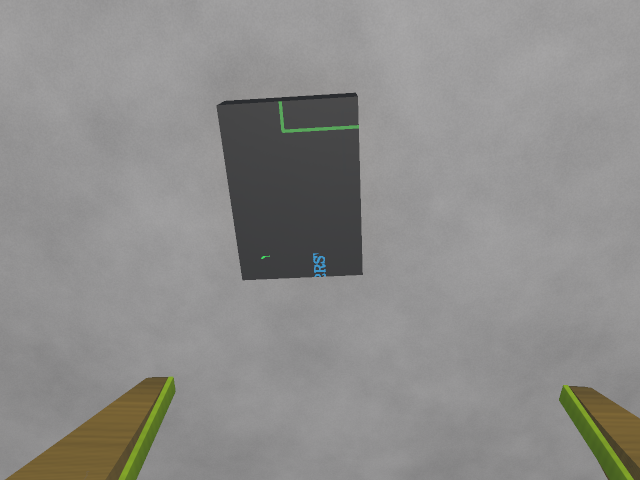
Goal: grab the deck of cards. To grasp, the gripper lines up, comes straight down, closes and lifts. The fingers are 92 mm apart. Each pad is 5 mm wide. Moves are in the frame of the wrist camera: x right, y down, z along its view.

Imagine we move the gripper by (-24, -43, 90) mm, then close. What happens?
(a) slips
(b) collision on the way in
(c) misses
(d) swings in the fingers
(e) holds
c

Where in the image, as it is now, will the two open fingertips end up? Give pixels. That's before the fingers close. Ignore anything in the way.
(186, 219) and (395, 223)

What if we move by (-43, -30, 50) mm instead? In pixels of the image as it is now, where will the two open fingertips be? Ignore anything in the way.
(100, 251) and (360, 256)
